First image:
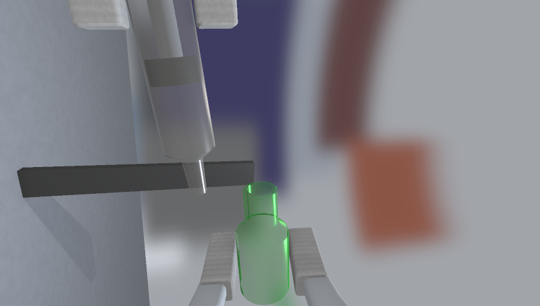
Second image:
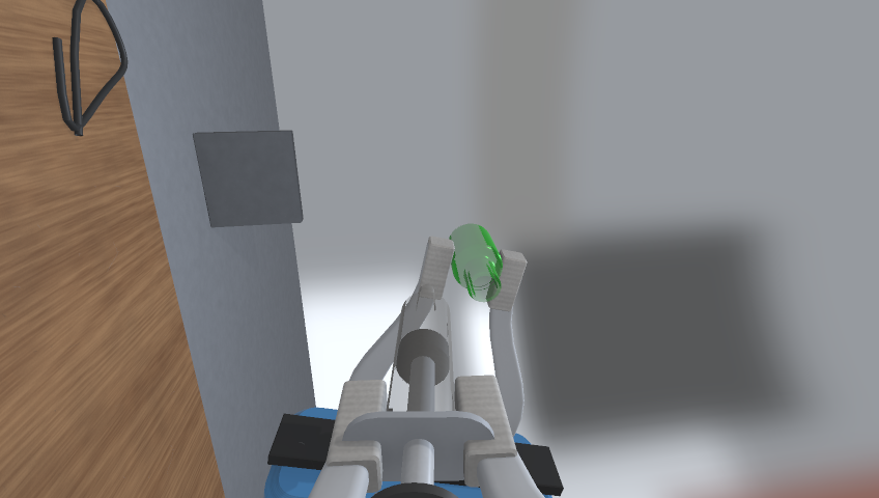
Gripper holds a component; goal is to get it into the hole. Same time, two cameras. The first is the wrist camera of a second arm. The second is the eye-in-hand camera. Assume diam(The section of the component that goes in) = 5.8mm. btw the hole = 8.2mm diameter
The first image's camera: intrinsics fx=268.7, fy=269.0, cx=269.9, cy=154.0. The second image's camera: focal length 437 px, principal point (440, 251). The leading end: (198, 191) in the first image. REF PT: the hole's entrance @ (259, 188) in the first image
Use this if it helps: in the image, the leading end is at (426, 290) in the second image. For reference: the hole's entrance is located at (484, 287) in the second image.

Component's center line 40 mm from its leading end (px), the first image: (168, 45)
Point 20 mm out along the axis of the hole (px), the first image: (256, 125)
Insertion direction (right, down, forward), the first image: [0.03, 0.94, 0.35]
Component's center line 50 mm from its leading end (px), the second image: (421, 404)
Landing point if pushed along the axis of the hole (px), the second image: (426, 288)
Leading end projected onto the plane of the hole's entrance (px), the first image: (199, 197)
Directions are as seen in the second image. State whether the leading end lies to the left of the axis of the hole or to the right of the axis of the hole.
Left
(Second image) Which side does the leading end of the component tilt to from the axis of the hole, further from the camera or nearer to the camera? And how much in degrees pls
0 degrees
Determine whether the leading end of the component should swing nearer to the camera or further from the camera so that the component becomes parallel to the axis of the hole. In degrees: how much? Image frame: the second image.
0 degrees
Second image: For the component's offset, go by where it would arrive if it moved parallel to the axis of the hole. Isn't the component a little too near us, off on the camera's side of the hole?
Yes
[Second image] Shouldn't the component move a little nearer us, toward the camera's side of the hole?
No
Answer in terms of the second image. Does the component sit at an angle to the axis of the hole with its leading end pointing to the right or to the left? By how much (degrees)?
Right, 3 degrees
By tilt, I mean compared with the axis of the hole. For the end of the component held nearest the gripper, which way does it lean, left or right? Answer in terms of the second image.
left
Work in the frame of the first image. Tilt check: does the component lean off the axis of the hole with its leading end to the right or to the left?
Right
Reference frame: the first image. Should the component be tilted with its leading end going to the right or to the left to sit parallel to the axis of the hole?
Left
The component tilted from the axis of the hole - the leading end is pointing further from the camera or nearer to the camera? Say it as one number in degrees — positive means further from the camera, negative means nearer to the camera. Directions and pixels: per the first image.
1
